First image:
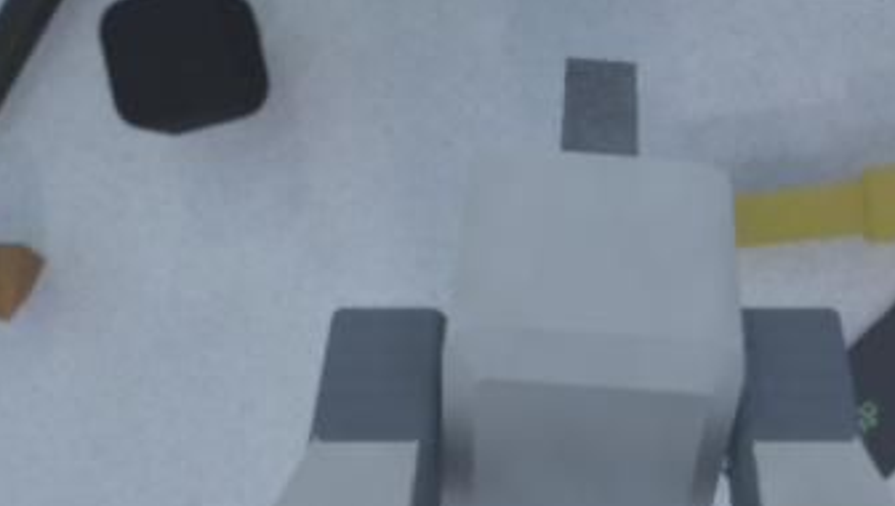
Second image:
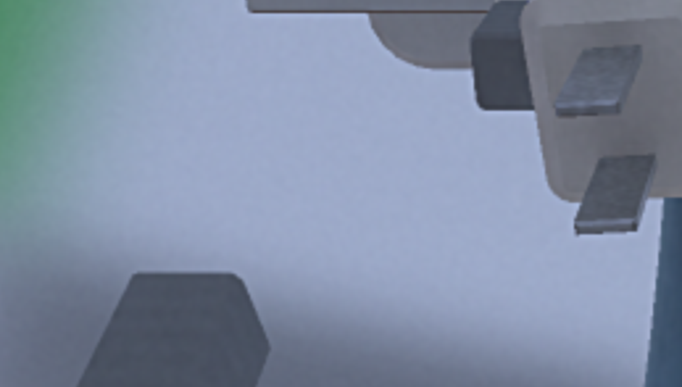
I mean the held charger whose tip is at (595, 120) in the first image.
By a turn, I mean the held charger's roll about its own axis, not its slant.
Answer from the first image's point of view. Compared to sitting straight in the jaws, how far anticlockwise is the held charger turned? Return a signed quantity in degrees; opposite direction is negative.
-5

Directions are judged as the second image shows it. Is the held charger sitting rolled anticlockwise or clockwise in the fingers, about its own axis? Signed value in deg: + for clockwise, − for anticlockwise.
-5
